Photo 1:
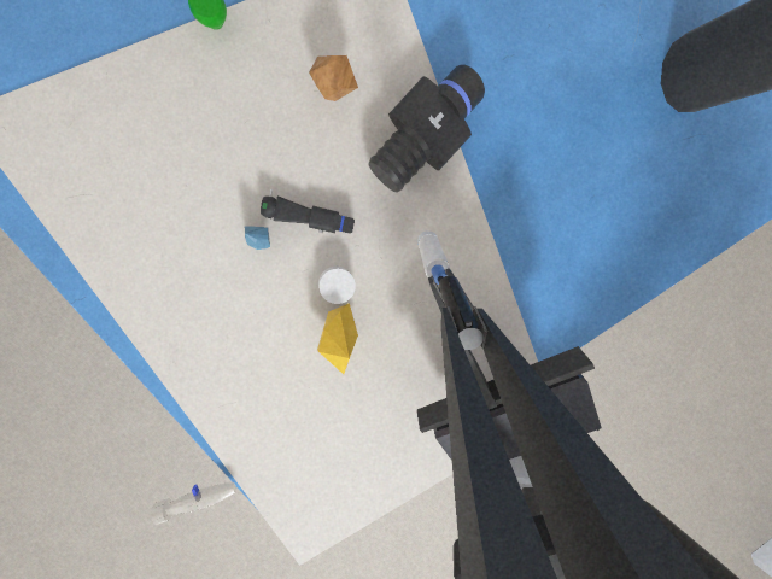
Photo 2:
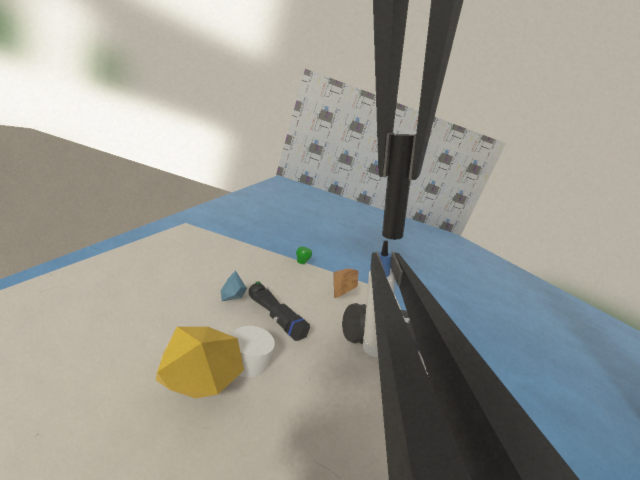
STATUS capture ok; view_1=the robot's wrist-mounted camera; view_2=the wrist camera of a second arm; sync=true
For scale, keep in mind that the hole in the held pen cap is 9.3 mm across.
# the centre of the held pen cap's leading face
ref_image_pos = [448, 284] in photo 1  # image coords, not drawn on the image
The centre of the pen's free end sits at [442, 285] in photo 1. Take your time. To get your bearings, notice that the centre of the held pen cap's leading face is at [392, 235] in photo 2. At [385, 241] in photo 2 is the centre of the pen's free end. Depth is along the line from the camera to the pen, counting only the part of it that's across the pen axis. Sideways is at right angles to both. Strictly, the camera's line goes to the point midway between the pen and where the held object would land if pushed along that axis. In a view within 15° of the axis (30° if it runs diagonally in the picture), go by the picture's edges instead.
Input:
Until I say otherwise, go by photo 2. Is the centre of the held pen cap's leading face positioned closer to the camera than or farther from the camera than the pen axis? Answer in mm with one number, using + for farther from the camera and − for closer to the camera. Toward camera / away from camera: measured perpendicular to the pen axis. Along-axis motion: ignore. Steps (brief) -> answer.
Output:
Photo 2: leading end at [392, 235], pen at [385, 241]
Photo 1: leading end at [448, 284], pen at [442, 285]
Let g be the gap along the axis, d the offset away from photo 2's camera, and s the offset to the right in photo 2
s ≈ 3.1 mm
In photo 2 it looks 3.3 mm out along the axis: 0.91 g + 0.41 d = 3.3
In photo 1 it looks 0.6 mm out along the axis: 0.47 g - 0.87 d + 0.12 s = 0.6
Solving: g = 3.0 mm, d = 1.4 mm
Answer: 1.4
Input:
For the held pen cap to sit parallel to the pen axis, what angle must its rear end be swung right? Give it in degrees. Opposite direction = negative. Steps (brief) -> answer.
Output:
Leading end at [392, 235]
50 mm back along its center line: [403, 137]
If it were straight, that would be at [403, 137]
The difference has a component of 0.0 px left
At about 2.23 px/mm, that's 0.0 / 2.23 = 0.0 mm
Its rear end leans asin(0.0 / 50) = 0° that way
Answer: 0
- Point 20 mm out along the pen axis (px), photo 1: [448, 302]
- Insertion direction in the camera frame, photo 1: [0.00, -0.46, 0.89]
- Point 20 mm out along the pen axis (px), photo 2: [389, 205]
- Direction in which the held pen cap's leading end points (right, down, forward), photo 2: [0.01, 0.91, 0.41]
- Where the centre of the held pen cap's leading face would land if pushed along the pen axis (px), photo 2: [391, 240]
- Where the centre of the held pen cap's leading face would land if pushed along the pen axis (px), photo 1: [448, 282]
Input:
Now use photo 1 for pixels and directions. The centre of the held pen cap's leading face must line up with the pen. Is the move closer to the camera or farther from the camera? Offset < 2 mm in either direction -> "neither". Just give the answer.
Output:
neither
